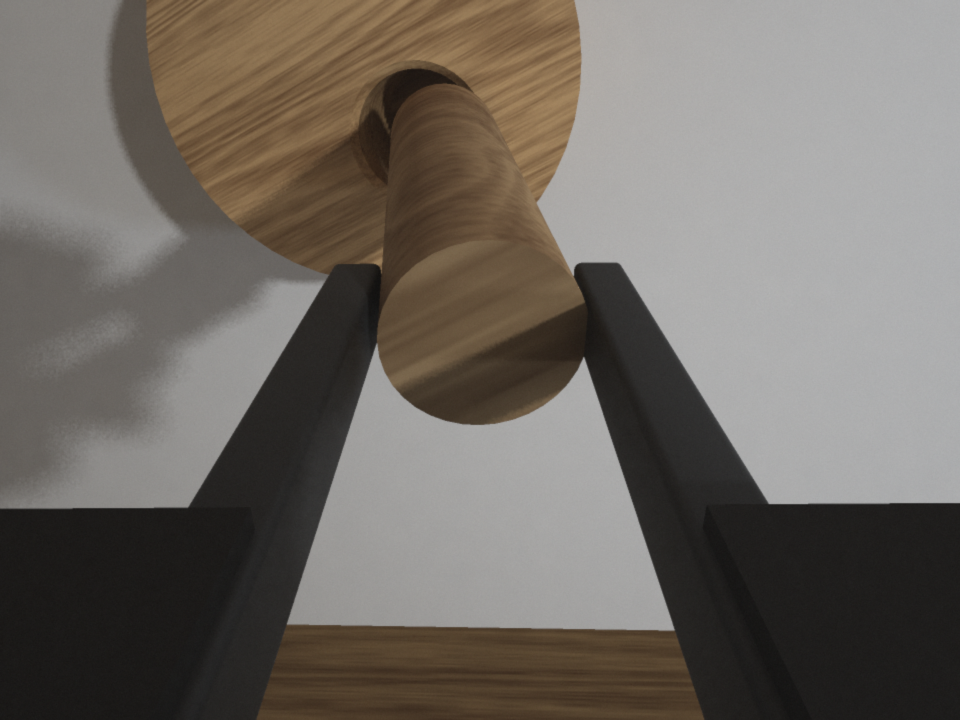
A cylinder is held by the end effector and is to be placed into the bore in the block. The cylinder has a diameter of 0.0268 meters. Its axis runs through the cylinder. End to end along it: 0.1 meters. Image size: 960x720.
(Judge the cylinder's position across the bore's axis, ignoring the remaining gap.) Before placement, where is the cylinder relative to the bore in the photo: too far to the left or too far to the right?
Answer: It's too far to the right.
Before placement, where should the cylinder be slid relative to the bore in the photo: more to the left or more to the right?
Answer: It should be slid more to the left.
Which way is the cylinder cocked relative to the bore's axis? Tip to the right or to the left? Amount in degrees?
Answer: 10° left
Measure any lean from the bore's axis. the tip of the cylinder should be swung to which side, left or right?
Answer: right
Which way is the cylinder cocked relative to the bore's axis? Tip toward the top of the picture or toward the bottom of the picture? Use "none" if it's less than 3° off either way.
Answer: Up
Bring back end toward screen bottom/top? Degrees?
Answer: Toward screen top, 6°
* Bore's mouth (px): [417, 136]
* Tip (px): [444, 140]
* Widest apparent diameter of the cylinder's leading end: 109 px
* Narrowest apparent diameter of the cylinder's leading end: 106 px
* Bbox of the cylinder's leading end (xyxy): [391, 83, 496, 191]
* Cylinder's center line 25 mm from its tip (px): [450, 168]
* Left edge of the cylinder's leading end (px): [391, 141]
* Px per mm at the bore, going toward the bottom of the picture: 4.0
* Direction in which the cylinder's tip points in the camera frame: [-0.10, -0.53, 0.84]
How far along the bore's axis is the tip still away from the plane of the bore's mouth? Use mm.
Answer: Can't tell exactly from nearly end-on: roughly 0 to 20 mm. A side view would help.
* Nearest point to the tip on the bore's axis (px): [415, 138]
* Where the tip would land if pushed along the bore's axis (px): [446, 137]
